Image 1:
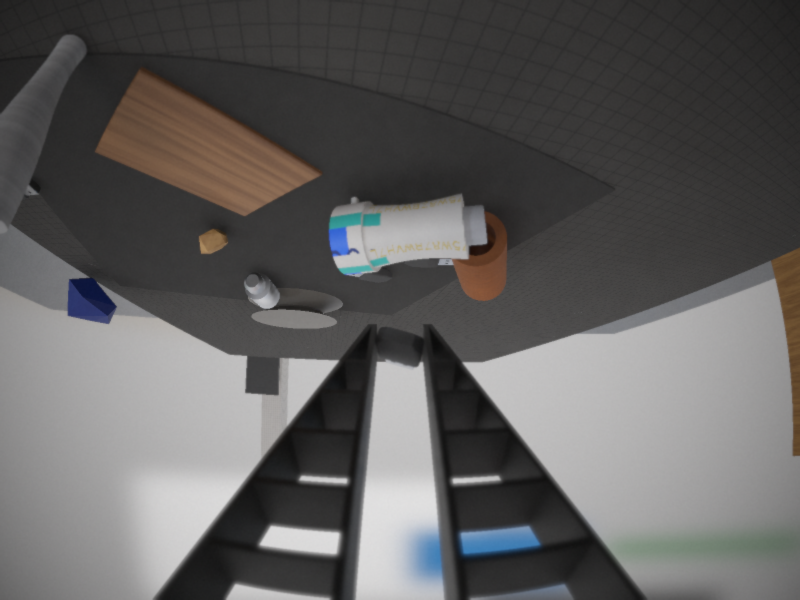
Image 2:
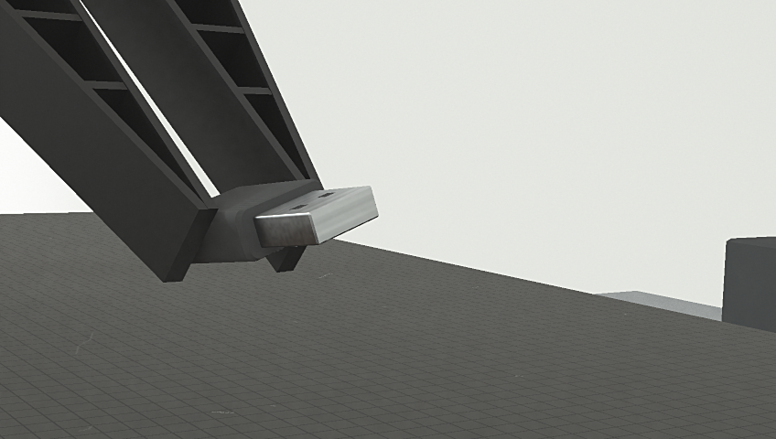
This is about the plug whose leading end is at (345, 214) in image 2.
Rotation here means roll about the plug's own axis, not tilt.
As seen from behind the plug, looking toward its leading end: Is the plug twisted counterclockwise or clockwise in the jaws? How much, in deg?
16° clockwise
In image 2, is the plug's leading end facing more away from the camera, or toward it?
Toward
